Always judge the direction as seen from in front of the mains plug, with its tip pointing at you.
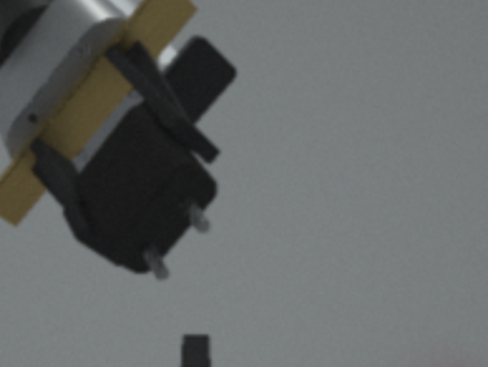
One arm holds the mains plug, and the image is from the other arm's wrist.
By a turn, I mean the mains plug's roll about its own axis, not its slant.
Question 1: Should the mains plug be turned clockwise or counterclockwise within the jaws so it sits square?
clockwise
